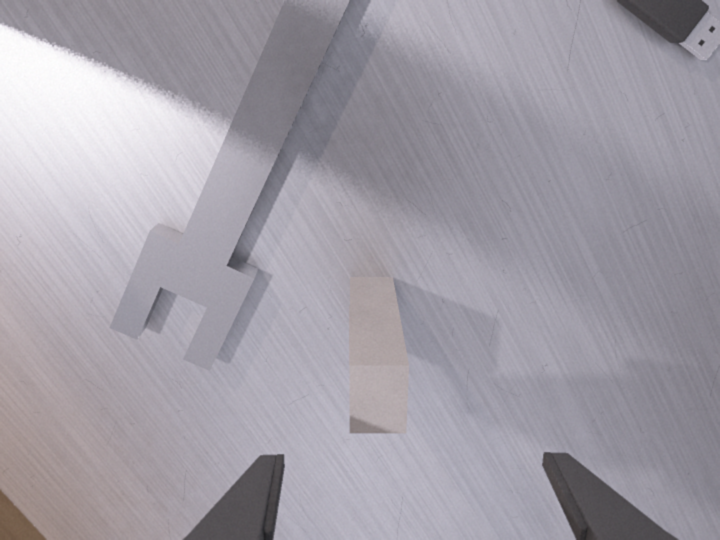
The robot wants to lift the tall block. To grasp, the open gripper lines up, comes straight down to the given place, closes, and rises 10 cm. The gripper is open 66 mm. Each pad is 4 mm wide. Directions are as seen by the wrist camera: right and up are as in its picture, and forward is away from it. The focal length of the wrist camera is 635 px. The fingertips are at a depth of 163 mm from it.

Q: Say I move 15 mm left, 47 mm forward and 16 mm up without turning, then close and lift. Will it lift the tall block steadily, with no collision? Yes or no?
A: Yes

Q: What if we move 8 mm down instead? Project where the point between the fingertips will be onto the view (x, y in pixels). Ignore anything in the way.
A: (413, 489)

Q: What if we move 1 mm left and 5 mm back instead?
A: (410, 464)

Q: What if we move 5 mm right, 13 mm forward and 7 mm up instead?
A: (427, 419)
